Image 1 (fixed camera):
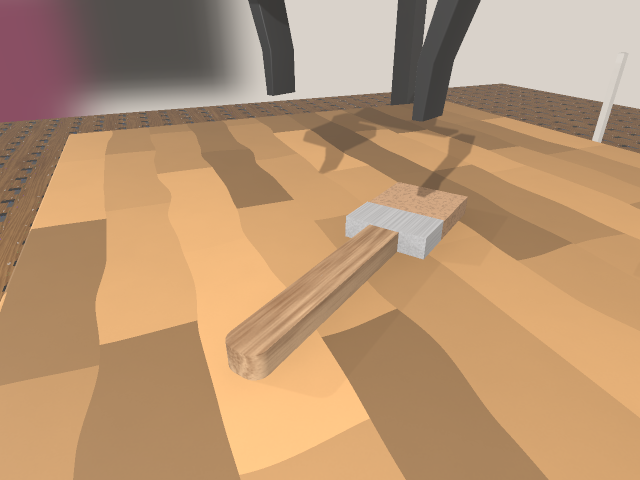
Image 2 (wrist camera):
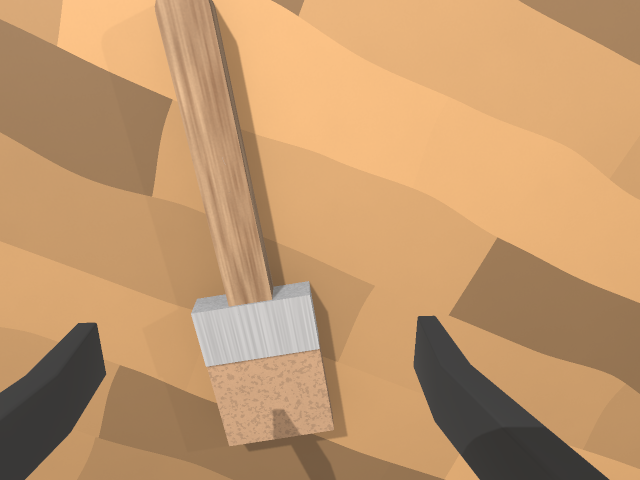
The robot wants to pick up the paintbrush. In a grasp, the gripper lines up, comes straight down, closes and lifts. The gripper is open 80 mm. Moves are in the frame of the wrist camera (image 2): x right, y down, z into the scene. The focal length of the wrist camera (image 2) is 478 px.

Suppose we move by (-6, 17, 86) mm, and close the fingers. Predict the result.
It's held firmly, and lifts cleanly.
